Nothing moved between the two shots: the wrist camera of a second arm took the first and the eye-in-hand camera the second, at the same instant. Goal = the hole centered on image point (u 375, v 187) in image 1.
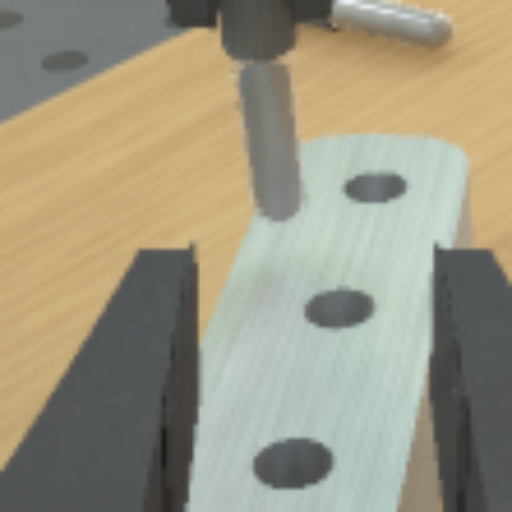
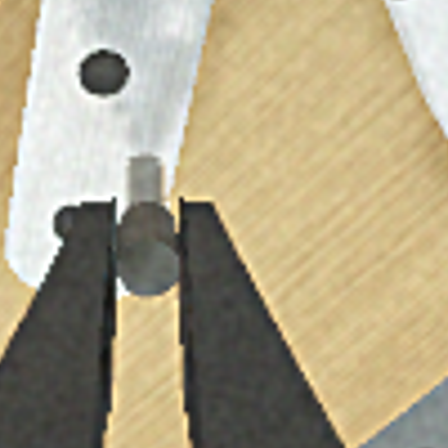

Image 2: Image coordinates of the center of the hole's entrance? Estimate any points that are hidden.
(75, 224)

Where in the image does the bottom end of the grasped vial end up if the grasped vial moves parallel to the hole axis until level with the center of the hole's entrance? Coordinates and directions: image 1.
(284, 250)

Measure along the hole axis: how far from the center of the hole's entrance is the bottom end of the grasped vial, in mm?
4.9 mm

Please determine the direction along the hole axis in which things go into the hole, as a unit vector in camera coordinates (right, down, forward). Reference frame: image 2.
[-0.01, -0.43, 0.90]

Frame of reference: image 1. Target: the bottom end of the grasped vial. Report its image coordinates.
(281, 221)

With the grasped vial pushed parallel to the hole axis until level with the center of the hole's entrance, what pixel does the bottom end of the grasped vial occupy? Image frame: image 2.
(144, 151)

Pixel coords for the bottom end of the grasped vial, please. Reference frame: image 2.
(144, 163)

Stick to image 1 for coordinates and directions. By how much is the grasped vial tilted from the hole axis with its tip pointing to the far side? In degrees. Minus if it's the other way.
6

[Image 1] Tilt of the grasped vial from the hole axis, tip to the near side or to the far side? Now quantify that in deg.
far side, 6°

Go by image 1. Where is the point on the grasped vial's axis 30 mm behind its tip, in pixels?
(260, 41)

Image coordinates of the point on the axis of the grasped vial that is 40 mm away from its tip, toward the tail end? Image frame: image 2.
(147, 255)

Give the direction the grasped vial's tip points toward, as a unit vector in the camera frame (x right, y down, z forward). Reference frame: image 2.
[-0.01, -0.33, 0.94]

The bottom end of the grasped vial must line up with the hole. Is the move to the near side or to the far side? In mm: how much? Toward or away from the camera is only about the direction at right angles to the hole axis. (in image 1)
far side, 16.1 mm

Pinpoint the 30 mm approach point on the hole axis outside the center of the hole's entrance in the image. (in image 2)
(68, 309)

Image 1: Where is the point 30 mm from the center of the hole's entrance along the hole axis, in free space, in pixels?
(362, 8)

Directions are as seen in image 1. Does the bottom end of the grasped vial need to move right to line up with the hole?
yes

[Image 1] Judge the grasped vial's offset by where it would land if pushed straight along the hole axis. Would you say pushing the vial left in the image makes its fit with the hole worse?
Yes

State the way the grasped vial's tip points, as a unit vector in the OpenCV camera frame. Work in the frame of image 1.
[0.08, 0.84, 0.54]

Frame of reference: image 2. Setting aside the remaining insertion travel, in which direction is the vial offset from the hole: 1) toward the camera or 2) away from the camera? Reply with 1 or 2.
1

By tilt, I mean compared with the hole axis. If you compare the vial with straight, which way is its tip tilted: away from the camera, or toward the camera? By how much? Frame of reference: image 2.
Away from the camera, 6 degrees

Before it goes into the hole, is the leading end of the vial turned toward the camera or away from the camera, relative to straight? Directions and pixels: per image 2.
away
